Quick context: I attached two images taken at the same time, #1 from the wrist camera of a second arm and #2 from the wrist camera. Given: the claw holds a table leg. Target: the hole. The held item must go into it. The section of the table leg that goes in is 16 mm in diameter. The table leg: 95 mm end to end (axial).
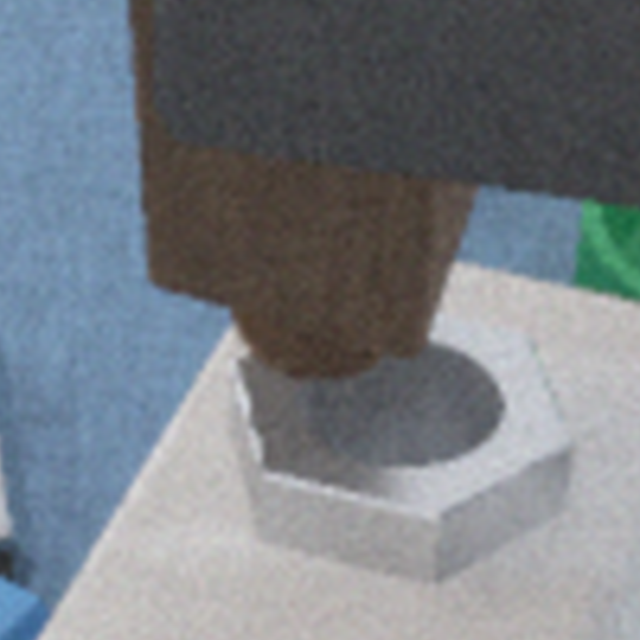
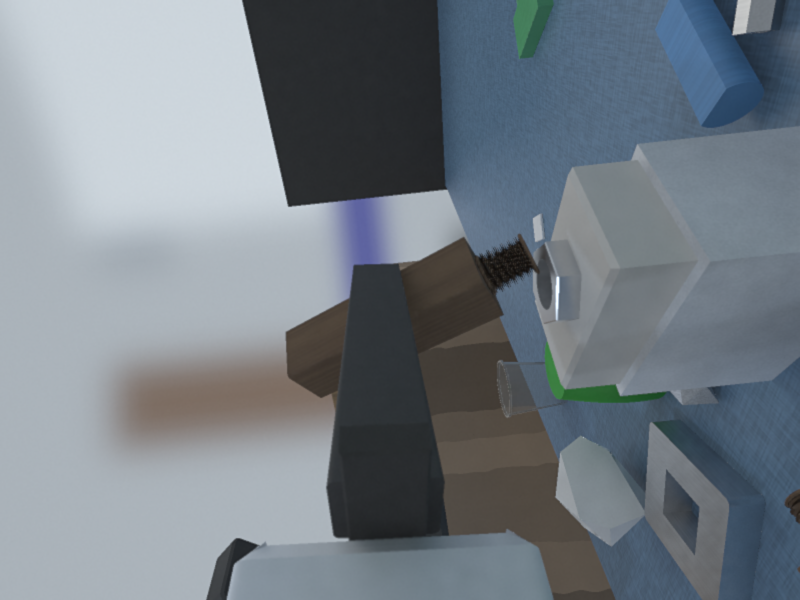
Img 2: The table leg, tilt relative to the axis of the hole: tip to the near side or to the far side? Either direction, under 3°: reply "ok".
near side
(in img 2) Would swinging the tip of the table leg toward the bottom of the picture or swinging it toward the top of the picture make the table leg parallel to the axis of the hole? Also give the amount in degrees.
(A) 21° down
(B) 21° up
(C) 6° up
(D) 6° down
A
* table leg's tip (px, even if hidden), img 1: (319, 303)
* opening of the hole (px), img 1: (399, 400)
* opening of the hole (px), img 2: (543, 284)
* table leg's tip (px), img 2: (530, 252)
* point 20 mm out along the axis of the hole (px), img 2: (485, 290)
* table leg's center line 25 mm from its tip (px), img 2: (464, 285)
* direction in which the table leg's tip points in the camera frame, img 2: [0.86, -0.44, -0.27]
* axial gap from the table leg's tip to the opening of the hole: 3.2 mm
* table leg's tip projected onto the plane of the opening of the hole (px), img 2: (539, 251)
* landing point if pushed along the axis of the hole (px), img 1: (318, 333)
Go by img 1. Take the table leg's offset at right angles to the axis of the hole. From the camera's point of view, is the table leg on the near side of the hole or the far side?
The far side.
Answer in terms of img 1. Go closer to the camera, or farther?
Closer.
